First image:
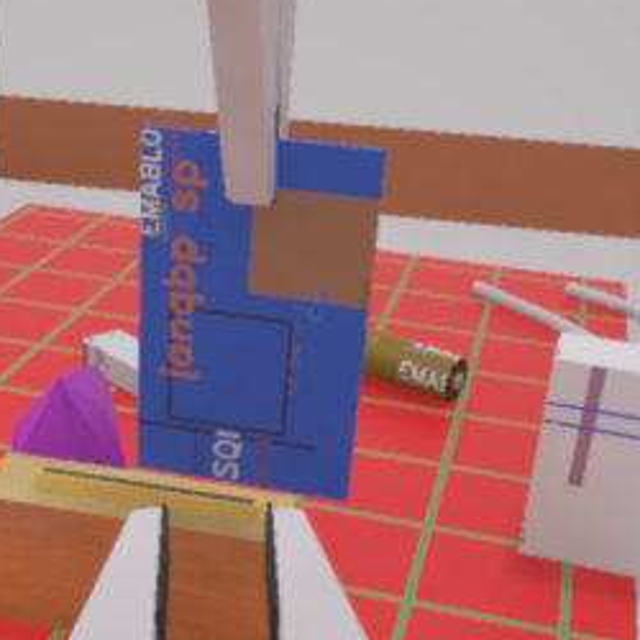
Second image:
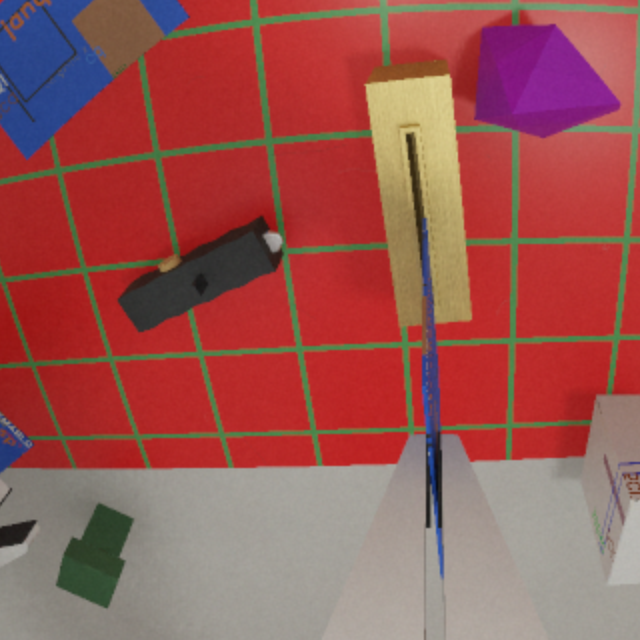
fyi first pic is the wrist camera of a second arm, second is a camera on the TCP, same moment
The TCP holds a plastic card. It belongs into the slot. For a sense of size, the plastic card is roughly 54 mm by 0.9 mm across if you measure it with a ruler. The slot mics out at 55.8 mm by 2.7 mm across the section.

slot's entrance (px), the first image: (147, 485)
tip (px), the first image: (240, 484)
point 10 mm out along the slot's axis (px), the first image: (147, 450)
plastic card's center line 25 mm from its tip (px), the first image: (246, 393)
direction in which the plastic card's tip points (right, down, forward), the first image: [-0.04, 0.89, 0.46]
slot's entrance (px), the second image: (420, 223)
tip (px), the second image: (431, 300)
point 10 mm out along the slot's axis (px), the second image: (420, 235)
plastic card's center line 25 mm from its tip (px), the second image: (432, 341)
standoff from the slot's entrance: 4.0 mm
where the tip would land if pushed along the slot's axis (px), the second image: (431, 294)
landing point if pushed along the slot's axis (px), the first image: (239, 498)
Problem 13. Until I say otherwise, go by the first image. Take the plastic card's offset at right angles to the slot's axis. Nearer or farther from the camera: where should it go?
farther
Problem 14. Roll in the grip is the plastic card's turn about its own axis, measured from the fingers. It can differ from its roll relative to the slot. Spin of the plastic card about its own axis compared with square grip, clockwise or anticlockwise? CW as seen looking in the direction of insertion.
anticlockwise
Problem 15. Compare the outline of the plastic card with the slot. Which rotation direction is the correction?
Counterclockwise
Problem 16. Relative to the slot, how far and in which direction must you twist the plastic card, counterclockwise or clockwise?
Twist it 2° counterclockwise.
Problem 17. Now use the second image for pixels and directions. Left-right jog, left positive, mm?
3.3 mm
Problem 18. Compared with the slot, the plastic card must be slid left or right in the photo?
Left
